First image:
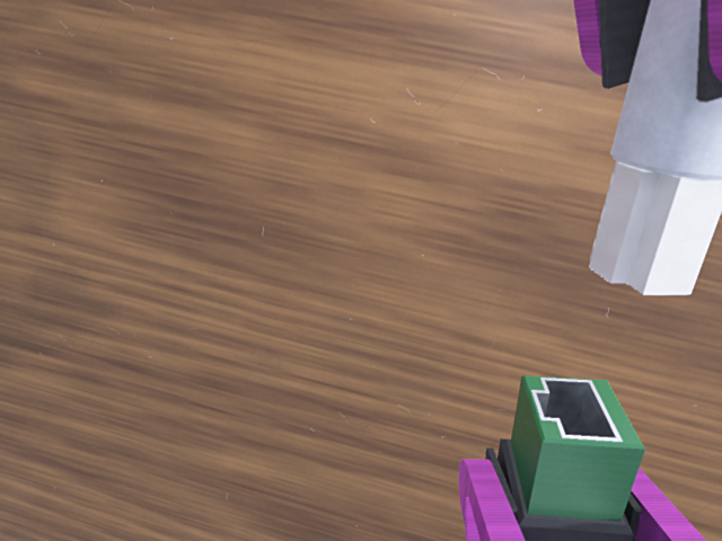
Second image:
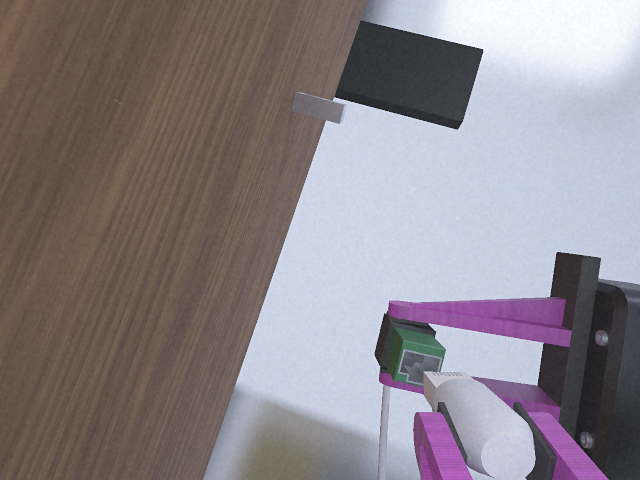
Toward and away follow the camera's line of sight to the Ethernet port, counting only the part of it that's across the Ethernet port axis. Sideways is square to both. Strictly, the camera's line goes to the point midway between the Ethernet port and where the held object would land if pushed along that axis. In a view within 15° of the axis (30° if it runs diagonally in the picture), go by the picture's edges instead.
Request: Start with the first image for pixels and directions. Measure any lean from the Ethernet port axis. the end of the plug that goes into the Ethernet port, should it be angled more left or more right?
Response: right
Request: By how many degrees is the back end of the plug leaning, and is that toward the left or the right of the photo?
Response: 2°, toward the right.
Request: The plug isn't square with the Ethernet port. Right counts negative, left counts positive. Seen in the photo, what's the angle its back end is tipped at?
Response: -2°
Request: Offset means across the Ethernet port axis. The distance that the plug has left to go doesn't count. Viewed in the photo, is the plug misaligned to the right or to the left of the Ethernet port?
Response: Right
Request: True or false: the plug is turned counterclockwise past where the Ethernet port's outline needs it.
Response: True
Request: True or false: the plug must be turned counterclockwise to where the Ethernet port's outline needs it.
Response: False
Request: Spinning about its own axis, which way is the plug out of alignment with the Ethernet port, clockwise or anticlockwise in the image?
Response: It's out anticlockwise.
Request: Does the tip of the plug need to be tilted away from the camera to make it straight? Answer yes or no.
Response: yes
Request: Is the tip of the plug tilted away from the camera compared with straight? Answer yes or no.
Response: no
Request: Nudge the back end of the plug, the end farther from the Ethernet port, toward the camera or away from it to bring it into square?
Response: Toward the camera
